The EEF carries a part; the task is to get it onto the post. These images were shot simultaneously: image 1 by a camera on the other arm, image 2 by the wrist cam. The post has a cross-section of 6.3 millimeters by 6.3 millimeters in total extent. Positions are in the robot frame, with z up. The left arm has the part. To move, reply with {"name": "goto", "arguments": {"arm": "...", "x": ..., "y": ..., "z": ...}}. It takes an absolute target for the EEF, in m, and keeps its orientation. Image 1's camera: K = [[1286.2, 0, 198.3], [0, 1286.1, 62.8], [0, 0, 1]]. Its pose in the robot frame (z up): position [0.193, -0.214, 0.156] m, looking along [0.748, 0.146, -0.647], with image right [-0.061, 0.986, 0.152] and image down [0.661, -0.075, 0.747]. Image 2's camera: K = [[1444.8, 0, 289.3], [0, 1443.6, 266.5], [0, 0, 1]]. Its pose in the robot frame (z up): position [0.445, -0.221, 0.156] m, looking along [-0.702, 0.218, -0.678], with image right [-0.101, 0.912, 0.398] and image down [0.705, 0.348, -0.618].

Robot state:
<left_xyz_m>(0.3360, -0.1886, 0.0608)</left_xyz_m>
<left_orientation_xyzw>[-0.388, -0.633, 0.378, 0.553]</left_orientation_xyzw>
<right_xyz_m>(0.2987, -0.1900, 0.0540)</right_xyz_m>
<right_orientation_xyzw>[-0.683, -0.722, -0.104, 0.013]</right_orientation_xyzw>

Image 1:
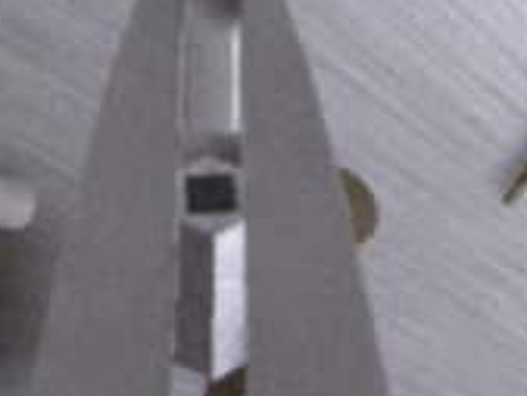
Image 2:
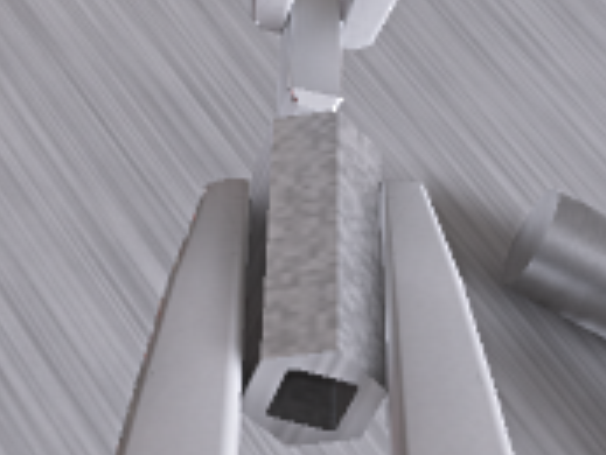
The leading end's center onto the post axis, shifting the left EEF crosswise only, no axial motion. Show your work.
Now at (0.3360, -0.1886, 0.0608)
Move by (0.0003, 0.0004, -0.0031)
x: 0.3360 + 0.0003 = 0.3363
y: -0.1886 + 0.0004 = -0.1882
z: 0.0608 - 0.0031 = 0.0577
Final answer: {"name": "goto", "arguments": {"arm": "left", "x": 0.3363, "y": -0.1882, "z": 0.0577}}
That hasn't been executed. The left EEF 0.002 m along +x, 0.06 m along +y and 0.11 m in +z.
{"name": "goto", "arguments": {"arm": "left", "x": 0.3380, "y": -0.1286, "z": 0.1708}}
